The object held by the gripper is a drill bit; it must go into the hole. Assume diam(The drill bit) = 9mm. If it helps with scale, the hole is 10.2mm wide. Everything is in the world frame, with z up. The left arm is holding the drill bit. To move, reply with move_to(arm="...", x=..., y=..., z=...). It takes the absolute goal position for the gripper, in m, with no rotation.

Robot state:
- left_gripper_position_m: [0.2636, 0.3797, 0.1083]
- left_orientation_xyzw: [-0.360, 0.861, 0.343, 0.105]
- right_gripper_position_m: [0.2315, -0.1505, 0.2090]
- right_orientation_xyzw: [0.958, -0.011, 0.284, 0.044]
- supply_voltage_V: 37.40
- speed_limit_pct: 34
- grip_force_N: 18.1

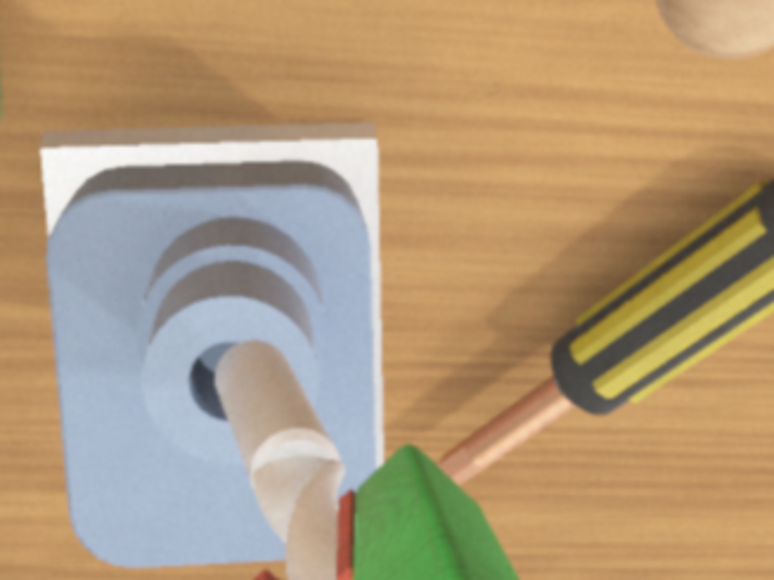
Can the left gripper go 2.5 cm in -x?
move_to(arm="left", x=0.2386, y=0.3797, z=0.1083)
